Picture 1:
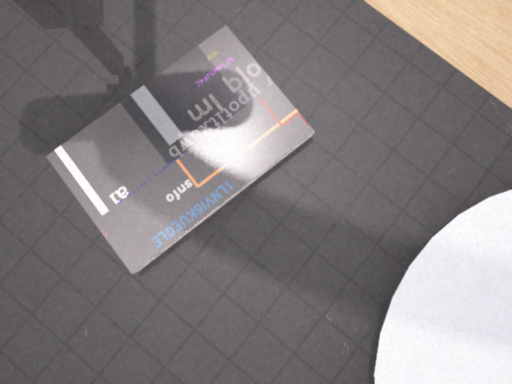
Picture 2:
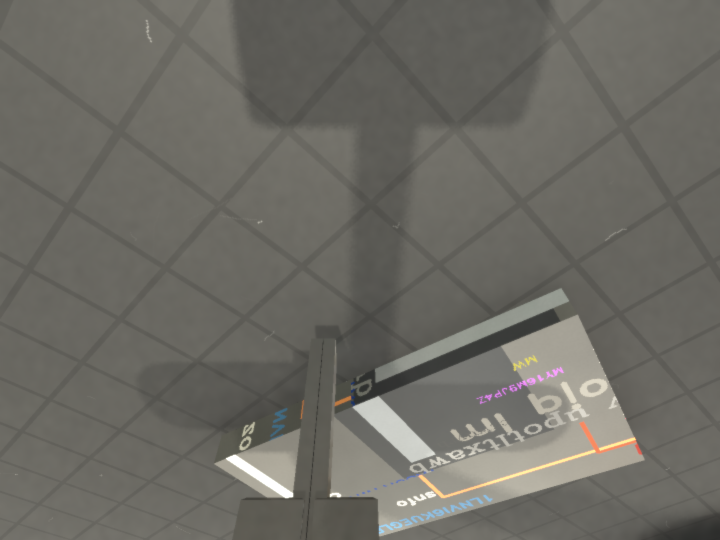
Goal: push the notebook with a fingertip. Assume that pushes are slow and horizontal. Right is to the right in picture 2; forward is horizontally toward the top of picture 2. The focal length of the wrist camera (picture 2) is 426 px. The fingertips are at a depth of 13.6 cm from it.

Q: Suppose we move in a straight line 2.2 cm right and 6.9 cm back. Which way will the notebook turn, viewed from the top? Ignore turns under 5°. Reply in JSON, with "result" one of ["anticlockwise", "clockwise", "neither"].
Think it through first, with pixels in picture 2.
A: The push goes from [324, 349] to [384, 465].
In picture 2, it goes mostly down.
The center of mass is at [427, 447].
The push's line passes left of the center of mass.
Pushing down, left of the center of mass, turns it counterclockwise.
Answer: {"result": "anticlockwise"}

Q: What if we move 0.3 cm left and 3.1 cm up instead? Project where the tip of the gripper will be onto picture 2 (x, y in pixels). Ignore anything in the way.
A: [304, 437]
